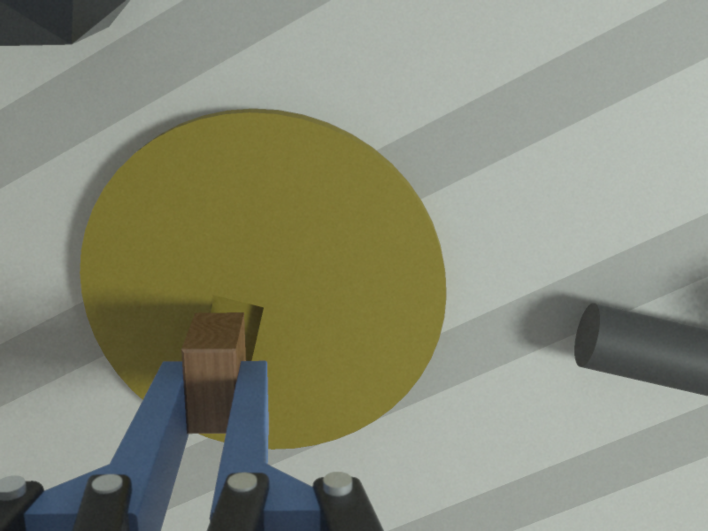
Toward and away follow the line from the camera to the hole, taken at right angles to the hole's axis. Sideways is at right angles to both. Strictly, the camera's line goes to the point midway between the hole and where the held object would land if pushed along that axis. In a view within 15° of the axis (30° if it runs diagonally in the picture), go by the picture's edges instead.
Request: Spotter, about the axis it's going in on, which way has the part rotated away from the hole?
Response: Counterclockwise
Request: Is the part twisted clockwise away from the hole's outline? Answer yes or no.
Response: No
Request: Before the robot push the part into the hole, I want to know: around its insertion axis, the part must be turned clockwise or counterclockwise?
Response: Clockwise
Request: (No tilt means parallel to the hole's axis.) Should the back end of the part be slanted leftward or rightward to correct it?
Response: It should be slanted leftward.
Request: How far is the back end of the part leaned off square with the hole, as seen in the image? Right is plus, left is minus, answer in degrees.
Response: 3°
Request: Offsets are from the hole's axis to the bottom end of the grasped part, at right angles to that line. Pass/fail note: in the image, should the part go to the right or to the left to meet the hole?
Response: To the right
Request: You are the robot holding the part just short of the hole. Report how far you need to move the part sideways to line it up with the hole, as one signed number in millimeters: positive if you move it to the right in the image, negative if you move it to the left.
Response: +0.8 mm
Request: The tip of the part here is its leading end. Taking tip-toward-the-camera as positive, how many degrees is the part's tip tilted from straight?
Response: -5 degrees
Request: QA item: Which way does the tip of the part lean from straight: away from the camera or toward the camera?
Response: The tip leans 5° away from the camera.
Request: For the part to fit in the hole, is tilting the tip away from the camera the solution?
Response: No
